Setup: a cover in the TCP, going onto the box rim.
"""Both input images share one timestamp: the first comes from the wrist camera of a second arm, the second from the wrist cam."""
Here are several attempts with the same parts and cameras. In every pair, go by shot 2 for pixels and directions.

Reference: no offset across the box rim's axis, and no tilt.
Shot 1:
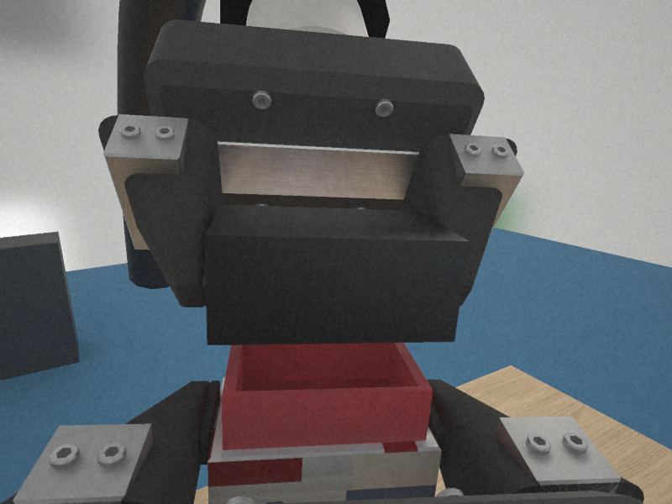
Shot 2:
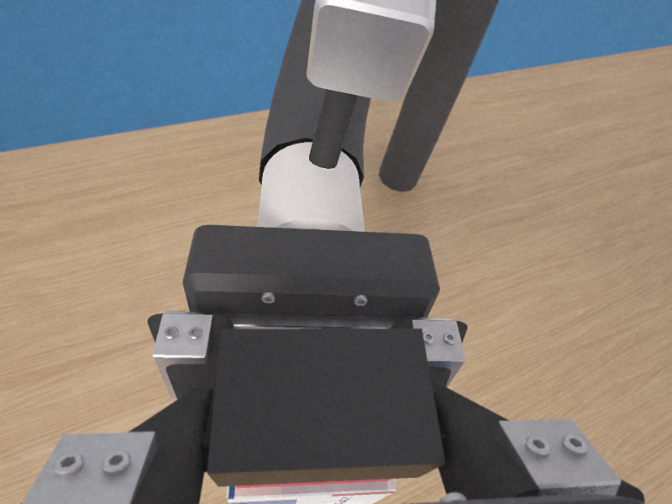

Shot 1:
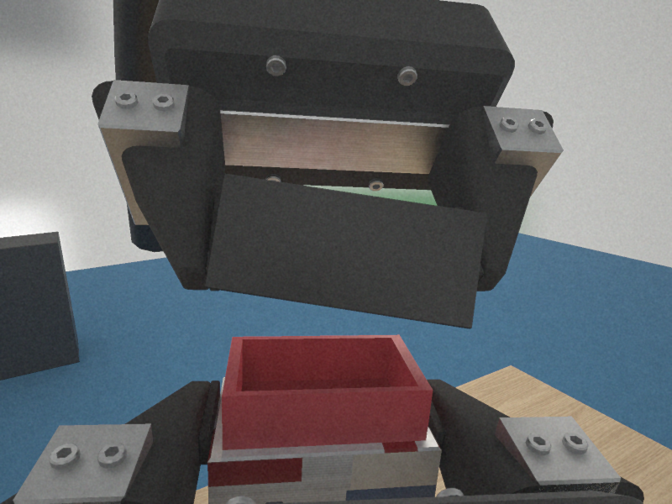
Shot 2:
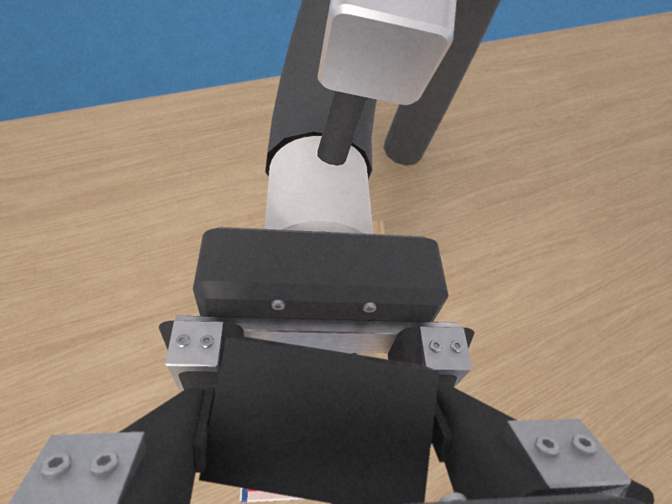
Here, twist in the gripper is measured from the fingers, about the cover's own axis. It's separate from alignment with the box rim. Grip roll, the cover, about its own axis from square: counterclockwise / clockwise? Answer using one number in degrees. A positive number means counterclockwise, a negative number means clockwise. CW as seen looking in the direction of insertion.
-9
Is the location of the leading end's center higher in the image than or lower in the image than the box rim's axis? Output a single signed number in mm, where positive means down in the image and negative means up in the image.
-5.6
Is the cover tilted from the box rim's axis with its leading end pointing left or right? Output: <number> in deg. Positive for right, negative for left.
7
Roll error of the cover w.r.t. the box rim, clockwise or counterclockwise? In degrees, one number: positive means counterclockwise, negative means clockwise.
-10
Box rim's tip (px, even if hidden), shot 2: (325, 437)

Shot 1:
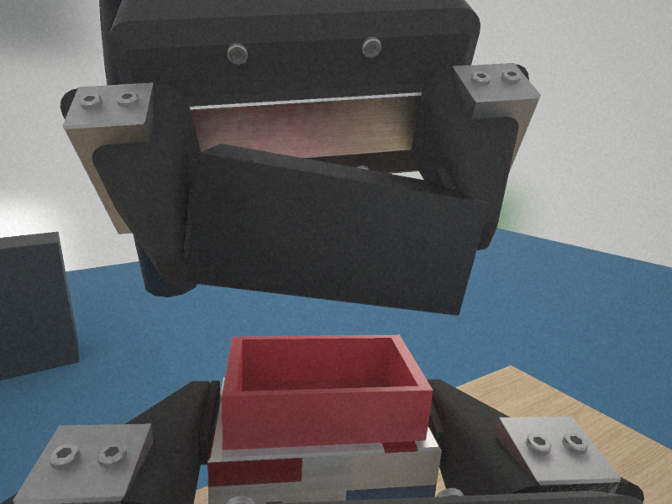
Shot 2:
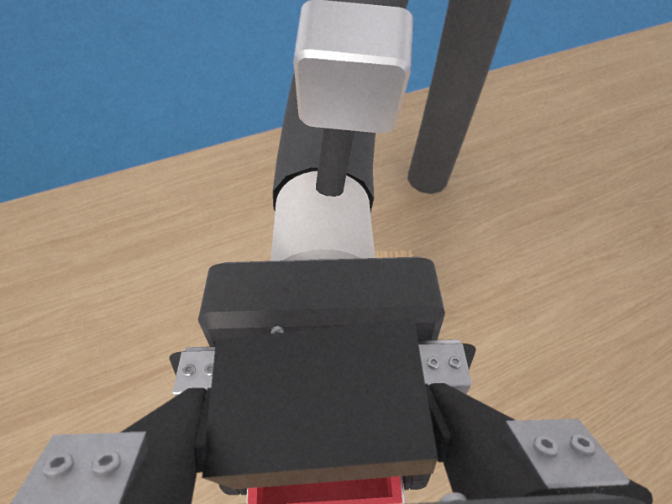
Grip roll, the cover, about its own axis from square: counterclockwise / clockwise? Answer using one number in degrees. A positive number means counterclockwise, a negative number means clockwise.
0
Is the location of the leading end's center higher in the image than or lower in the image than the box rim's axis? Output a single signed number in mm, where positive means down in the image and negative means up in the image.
-6.6
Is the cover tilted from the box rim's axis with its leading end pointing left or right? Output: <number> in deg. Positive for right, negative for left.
7
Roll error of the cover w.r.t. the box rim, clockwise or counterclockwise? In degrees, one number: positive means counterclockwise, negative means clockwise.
0
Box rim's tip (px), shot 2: (323, 457)
